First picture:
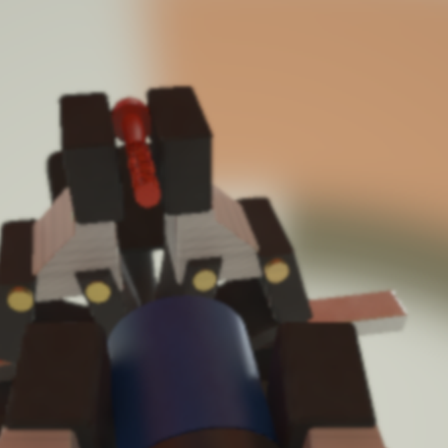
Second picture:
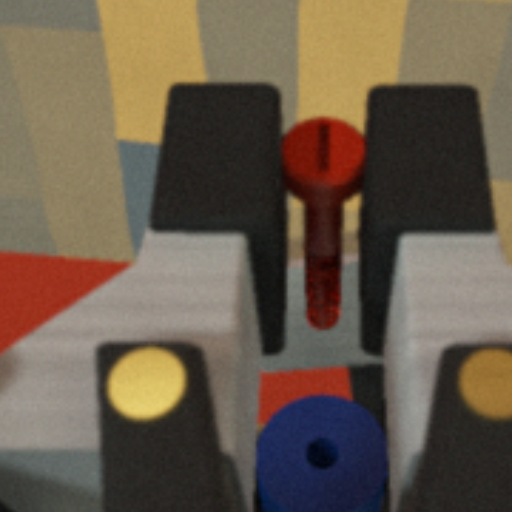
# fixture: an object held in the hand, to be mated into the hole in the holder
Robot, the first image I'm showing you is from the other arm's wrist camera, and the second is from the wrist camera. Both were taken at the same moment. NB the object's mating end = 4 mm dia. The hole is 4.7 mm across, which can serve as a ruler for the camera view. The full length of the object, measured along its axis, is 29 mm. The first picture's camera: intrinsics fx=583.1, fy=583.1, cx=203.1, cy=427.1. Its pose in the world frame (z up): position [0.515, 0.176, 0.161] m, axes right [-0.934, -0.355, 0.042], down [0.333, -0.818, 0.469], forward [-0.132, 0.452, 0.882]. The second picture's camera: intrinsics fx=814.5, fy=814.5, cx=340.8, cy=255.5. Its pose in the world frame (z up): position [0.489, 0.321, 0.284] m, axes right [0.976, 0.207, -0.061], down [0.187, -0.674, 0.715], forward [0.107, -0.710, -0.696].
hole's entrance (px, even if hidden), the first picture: (177, 348)
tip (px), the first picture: (148, 195)
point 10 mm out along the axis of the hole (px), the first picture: (166, 296)
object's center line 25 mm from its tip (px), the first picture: (132, 127)
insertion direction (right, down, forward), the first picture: [0.17, 0.81, -0.55]
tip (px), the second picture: (322, 315)
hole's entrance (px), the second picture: (322, 453)
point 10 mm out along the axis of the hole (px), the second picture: (322, 420)
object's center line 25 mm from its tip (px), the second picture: (323, 180)
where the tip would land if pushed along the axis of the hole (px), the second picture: (322, 433)
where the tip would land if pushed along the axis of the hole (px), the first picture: (176, 332)

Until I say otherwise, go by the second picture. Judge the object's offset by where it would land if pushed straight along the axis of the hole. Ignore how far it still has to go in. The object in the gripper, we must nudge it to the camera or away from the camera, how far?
To the camera, 3 mm.

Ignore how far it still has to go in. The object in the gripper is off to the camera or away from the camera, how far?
Away from the camera, 3 mm.

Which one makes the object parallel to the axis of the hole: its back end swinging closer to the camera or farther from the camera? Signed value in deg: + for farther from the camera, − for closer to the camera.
6
